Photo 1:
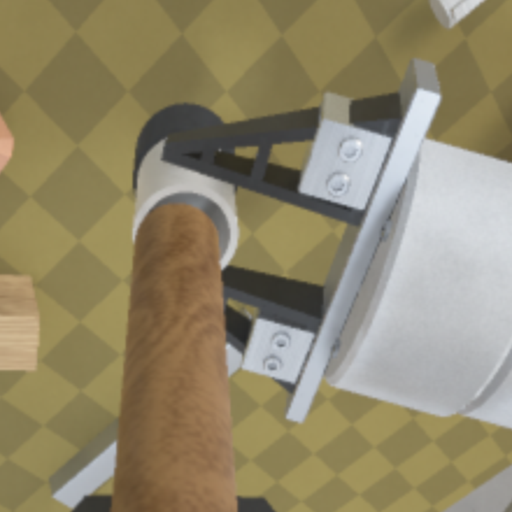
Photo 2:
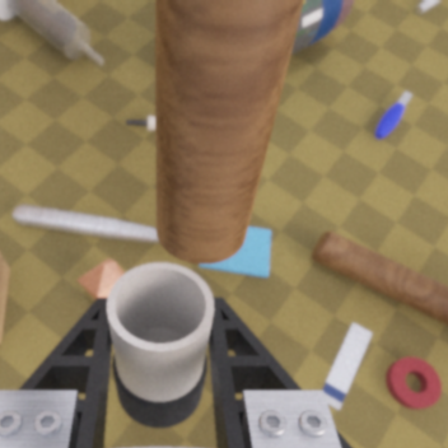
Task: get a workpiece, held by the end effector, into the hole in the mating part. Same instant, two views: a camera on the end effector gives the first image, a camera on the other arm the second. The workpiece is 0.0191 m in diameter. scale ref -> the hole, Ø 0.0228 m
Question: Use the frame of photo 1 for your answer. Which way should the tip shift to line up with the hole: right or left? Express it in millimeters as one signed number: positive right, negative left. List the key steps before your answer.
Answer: Tip at [176, 240], hole at [185, 236]
Gap along the axis ≈ 20.0 mm
Pushed straight in, it lands at [177, 201]
Its miss has a component of 8.4 px left
Scale that way ≈ 4.01 px/mm
Offset = 8.4 / 4.01 = 2.1 mm
Answer: 2.1

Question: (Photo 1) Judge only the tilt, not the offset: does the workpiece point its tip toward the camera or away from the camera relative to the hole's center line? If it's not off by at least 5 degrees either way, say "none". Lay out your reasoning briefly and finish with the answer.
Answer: If it were straight, the workpiece would be seen about 27° from end-on
It's seen about 27° from end-on
Its tail end leans 27 - 27 = 0°
Answer: none

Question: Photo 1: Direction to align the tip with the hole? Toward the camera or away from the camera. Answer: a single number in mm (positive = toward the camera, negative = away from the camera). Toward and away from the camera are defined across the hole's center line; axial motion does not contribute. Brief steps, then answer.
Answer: Photo 1: tip at [176, 240], hole at [185, 236]
Photo 2: tip at [200, 236], hole at [160, 303]
Let g be the gap along the axis, d the offset away from photo 1's camera, and s the offset to the right in photo 1
s ≈ -2.1 mm
In photo 1 it looks 0.8 mm out along the axis: 0.45 g + 0.89 d + 0.01 s = 0.8
In photo 2 it looks 14.7 mm out along the axis: 0.57 g - 0.18 d - 0.8 s = 14.7
Solving: g = 19.9 mm, d = -9.2 mm
Answer: -9.2
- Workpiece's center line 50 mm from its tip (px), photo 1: [175, 370]
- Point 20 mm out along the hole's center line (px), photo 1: [185, 276]
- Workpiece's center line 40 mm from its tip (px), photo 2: [224, 34]
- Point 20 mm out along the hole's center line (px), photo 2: [161, 249]
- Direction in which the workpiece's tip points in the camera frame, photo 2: [-0.01, 0.56, 0.83]
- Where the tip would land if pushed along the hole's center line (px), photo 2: [193, 291]
